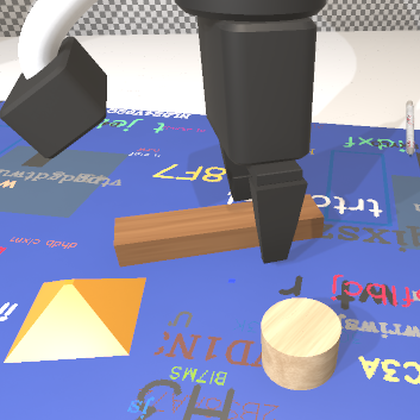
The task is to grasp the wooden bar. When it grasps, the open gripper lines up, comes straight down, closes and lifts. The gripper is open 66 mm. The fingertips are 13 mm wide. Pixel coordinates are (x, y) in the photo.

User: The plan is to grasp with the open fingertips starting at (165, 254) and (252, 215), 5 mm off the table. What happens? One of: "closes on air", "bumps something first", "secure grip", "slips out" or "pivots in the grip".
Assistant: bumps something first
